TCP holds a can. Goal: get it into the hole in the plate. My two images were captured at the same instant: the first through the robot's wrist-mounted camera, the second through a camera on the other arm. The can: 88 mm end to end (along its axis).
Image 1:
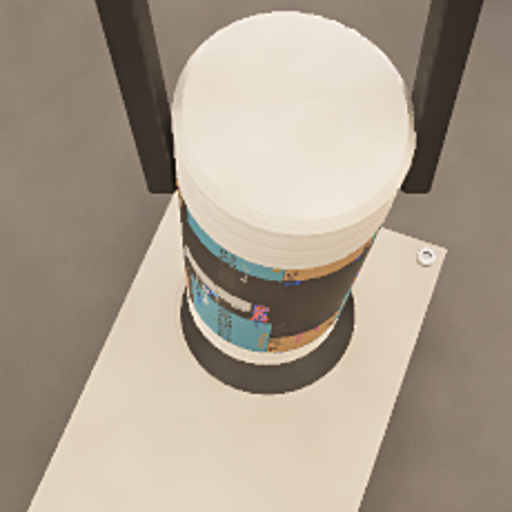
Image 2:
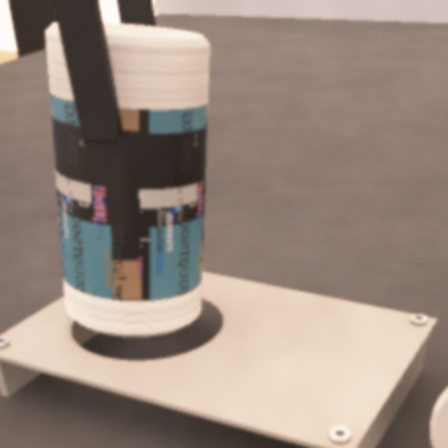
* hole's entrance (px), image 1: (268, 310)
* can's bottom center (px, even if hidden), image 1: (264, 292)
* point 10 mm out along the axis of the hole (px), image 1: (268, 296)
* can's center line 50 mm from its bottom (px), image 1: (279, 212)
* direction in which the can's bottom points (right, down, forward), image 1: [-0.10, 0.18, 0.98]
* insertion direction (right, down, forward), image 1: [-0.03, 0.26, 0.97]
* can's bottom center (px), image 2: (134, 310)
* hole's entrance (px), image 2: (147, 320)
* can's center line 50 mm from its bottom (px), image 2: (131, 165)
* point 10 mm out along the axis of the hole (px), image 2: (145, 295)
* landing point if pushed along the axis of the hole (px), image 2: (135, 321)
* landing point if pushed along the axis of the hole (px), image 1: (264, 298)

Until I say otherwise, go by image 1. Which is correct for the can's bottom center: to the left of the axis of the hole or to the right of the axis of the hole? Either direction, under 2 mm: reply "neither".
neither

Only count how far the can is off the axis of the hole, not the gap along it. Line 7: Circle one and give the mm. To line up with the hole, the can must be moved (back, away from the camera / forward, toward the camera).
Forward, toward the camera, 4.2 mm

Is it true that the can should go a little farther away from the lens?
No

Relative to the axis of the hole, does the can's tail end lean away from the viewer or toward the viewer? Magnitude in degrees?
toward, 4°

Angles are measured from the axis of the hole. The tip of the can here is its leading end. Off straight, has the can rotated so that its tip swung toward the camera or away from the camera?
Away from the camera

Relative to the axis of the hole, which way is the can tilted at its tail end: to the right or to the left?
right

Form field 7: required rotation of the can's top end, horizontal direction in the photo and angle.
Left, 4°
